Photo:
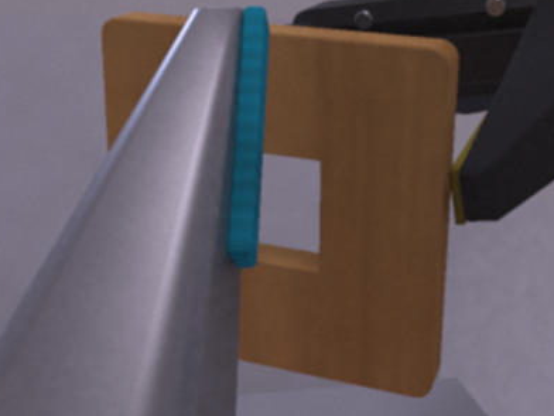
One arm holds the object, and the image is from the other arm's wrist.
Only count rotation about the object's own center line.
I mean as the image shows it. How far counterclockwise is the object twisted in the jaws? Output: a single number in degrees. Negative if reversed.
-11

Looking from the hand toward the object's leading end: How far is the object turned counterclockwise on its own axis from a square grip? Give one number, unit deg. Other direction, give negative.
11

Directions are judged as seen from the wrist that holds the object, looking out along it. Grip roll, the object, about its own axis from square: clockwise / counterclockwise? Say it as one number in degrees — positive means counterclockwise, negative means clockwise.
11
